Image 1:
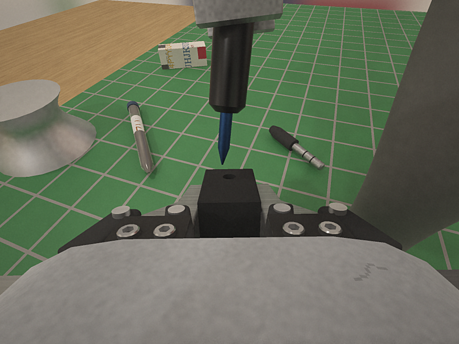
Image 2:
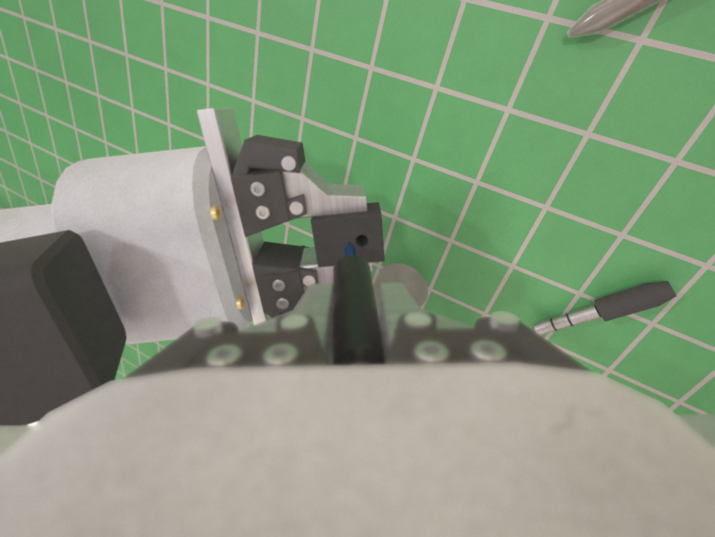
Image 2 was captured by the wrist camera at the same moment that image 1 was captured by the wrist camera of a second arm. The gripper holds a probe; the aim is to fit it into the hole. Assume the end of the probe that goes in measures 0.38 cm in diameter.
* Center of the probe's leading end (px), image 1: (222, 164)
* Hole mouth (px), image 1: (229, 176)
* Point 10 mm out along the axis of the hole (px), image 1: (228, 149)
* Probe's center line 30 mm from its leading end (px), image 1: (230, 64)
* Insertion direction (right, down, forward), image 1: [0.02, 0.92, 0.38]
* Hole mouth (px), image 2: (361, 240)
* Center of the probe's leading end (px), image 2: (349, 242)
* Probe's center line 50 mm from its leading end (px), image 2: (357, 344)
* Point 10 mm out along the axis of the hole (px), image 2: (362, 251)
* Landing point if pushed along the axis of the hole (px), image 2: (349, 236)
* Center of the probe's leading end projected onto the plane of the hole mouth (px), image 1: (222, 181)

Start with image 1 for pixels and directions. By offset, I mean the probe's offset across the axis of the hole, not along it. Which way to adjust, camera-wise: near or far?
Far.

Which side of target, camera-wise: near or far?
Near.

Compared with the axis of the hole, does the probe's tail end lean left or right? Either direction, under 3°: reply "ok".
Right

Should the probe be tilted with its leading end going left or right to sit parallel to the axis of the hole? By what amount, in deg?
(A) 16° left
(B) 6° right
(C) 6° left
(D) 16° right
B

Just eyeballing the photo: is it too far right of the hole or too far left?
It's too far left.

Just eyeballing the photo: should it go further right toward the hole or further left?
It should go further right.

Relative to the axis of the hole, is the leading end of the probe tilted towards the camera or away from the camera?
Towards

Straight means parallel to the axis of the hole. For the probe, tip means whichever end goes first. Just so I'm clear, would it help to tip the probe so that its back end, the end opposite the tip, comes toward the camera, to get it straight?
Yes

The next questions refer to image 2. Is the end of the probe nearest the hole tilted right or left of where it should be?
left
